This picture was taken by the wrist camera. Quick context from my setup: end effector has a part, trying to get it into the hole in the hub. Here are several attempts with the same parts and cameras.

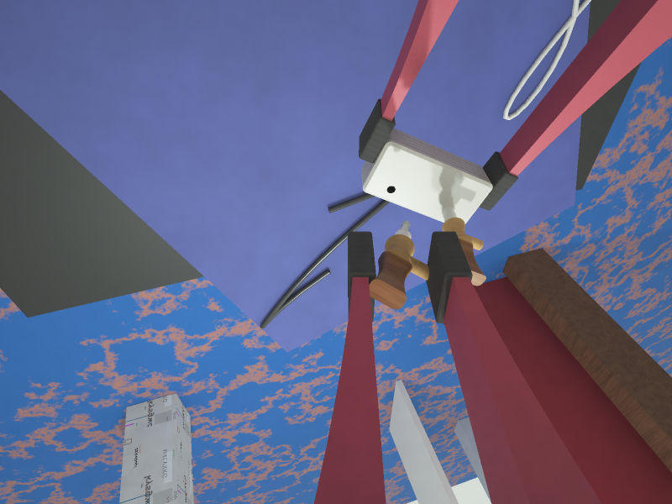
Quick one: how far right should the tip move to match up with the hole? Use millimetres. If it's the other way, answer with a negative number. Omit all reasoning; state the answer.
-3.5
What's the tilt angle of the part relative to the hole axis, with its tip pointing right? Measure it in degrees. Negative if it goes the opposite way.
9
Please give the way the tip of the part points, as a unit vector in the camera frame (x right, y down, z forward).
[0.24, -0.37, 0.89]

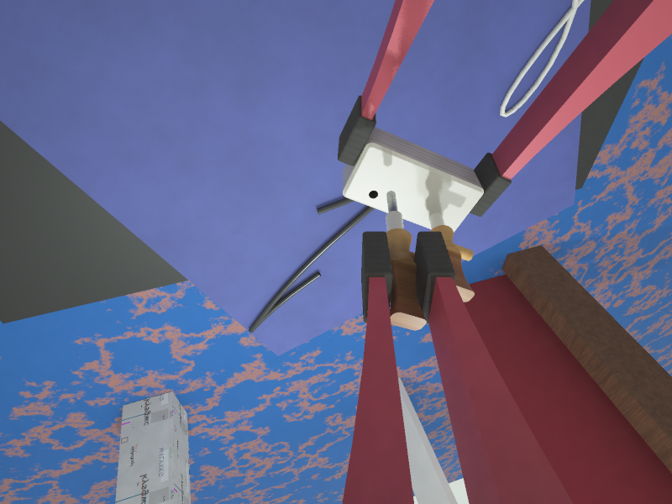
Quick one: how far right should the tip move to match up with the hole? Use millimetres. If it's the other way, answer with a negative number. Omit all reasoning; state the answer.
-7.3
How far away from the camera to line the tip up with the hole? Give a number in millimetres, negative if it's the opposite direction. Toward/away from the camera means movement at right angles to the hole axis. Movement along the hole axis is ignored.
6.1
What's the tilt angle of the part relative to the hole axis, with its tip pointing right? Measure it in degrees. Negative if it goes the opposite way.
1
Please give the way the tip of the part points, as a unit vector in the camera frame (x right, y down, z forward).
[0.02, -0.70, 0.71]

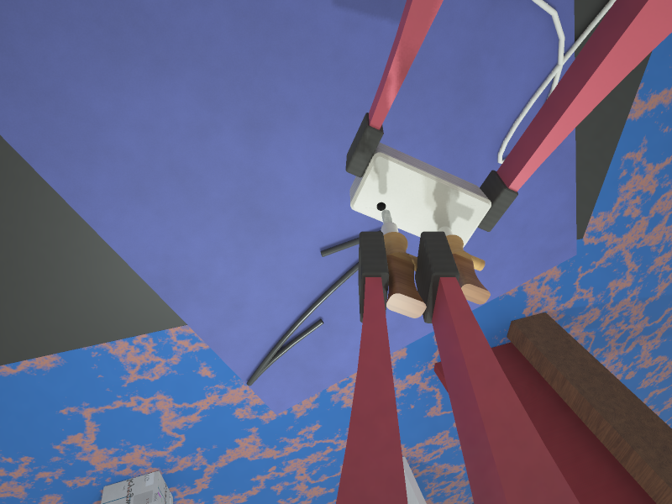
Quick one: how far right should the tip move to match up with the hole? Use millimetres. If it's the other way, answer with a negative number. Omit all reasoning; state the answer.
-1.3
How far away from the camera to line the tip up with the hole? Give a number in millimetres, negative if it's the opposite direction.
0.6
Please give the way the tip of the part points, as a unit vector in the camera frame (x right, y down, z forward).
[0.01, -0.50, 0.86]

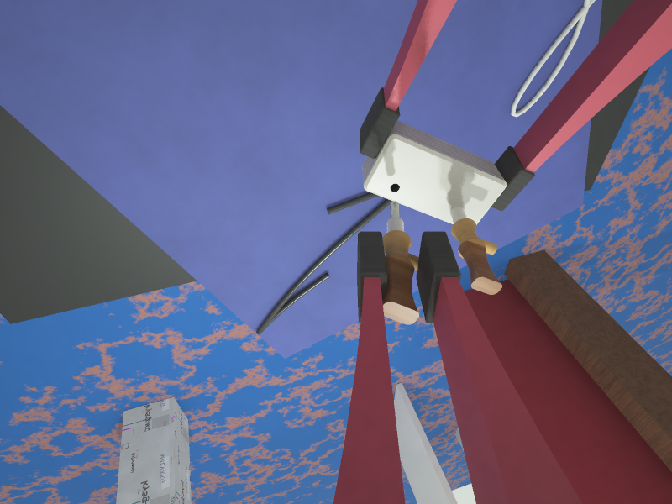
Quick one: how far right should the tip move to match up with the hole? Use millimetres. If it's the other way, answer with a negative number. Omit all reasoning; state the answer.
1.6
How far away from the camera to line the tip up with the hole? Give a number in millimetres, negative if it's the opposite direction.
-0.6
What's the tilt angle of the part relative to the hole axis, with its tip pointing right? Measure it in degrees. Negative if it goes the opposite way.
4
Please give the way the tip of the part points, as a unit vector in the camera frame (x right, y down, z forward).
[0.09, -0.59, 0.80]

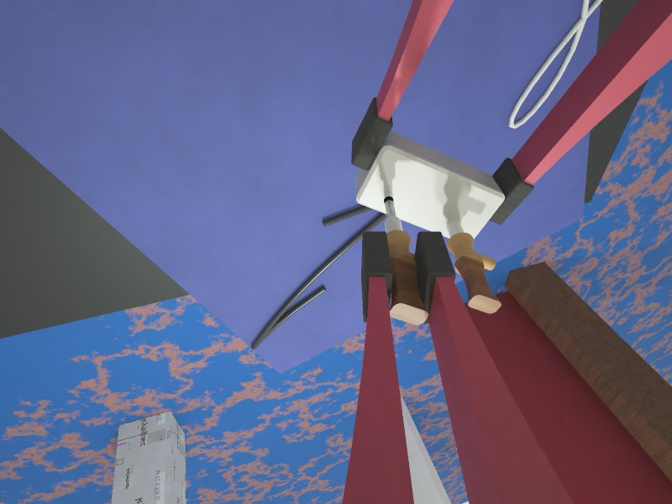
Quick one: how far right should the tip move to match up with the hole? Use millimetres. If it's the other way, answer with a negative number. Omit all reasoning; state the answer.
0.0
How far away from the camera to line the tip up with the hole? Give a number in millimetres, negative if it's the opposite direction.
0.0
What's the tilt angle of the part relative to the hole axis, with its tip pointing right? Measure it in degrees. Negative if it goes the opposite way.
0
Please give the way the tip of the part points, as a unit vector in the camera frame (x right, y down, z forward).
[0.01, -0.60, 0.80]

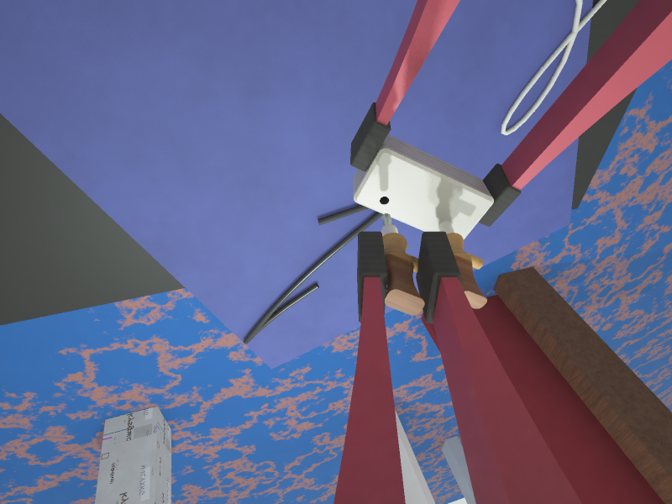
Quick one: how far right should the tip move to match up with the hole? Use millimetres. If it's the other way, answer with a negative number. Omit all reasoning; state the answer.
0.3
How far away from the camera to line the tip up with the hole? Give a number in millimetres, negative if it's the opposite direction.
-1.5
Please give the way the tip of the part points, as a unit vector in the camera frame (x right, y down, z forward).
[0.03, -0.46, 0.89]

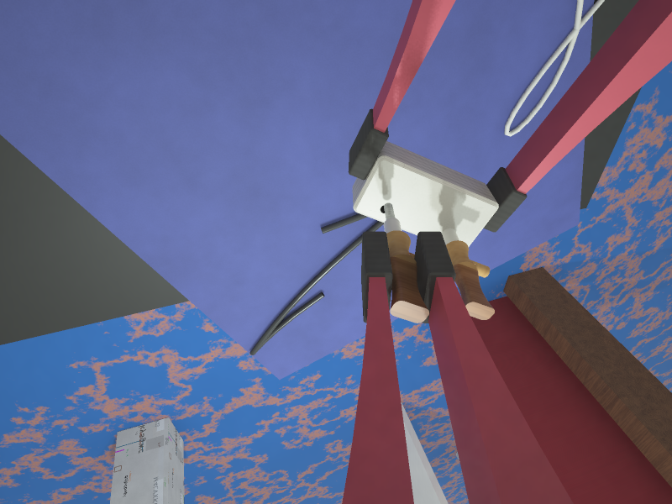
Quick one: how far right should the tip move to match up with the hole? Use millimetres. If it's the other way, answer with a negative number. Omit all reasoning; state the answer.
-1.5
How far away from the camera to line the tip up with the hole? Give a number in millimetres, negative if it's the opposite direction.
3.3
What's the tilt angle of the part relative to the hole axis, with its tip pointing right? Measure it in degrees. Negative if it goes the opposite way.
-1
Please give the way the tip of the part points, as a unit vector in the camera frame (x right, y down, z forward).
[0.01, -0.58, 0.82]
